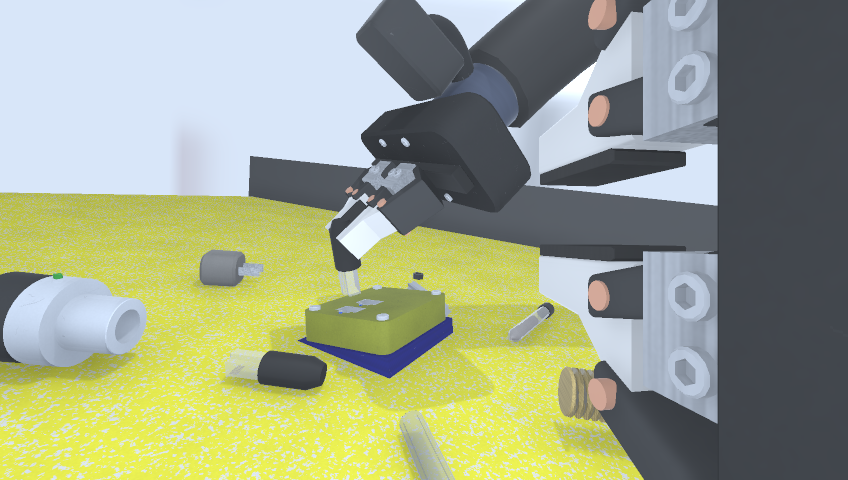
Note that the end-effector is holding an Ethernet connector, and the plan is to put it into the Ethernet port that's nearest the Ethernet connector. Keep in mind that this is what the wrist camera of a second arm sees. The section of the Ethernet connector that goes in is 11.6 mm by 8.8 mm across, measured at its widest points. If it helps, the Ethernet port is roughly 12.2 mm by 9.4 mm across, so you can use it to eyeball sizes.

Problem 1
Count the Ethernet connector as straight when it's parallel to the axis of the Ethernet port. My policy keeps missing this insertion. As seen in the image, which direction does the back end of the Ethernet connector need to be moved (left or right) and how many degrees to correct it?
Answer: Right, 6 degrees
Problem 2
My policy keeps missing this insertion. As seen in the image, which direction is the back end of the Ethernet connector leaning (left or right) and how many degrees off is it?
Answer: Left, 6 degrees
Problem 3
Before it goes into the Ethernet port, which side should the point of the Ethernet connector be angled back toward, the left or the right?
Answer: It should be angled back toward the left.
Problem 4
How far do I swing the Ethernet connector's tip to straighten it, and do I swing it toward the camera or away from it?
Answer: 12°, toward the camera
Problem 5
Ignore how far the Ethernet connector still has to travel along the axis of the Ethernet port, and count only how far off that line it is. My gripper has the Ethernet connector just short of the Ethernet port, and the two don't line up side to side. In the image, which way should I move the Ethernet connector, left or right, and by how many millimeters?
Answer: Left, 1.3 mm
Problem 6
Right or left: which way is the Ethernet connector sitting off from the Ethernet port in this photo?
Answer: right
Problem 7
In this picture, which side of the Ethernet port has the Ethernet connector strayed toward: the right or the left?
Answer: It has strayed toward the right.
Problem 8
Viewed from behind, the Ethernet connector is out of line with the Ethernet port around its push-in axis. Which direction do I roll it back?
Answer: Counterclockwise
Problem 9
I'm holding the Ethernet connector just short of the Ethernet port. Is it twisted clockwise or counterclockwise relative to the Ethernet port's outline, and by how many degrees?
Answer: Clockwise, 37 degrees.
